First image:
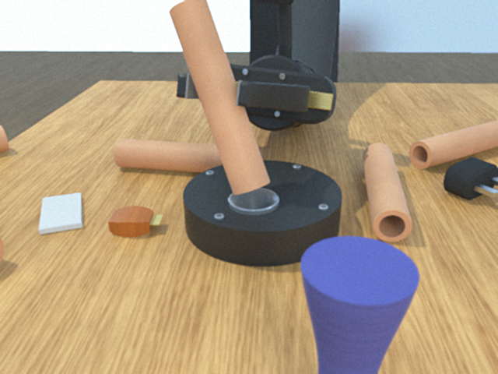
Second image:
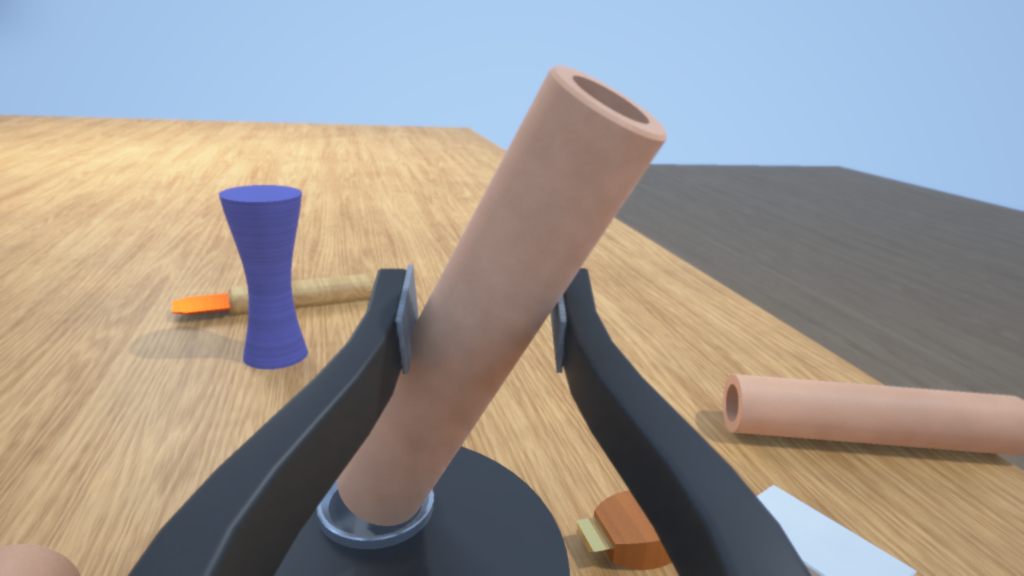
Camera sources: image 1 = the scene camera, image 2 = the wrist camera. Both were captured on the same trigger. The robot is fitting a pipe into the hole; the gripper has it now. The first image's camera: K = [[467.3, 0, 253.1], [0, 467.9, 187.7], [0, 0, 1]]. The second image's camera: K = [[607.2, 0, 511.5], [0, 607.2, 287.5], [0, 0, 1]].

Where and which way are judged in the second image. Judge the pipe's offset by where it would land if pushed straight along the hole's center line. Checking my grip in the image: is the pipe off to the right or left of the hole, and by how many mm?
Right, 2 mm
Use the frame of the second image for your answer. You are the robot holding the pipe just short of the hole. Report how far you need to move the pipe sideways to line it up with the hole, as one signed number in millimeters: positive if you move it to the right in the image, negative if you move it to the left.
-2 mm
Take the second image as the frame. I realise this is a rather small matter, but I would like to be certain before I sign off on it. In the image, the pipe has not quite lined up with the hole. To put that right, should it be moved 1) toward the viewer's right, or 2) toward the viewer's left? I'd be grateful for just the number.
2
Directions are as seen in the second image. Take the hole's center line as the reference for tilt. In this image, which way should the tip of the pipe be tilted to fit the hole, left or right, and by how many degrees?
Right, 20.8 degrees
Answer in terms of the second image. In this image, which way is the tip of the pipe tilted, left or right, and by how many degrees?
Left, 20.8 degrees
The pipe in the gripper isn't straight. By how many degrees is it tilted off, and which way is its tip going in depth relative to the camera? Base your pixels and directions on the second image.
16.6°, tip away from the camera
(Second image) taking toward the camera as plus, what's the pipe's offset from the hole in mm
+3 mm
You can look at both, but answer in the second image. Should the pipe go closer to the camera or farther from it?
Farther
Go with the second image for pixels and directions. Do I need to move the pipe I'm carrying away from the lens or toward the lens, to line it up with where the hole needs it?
I need to move it away from the lens.
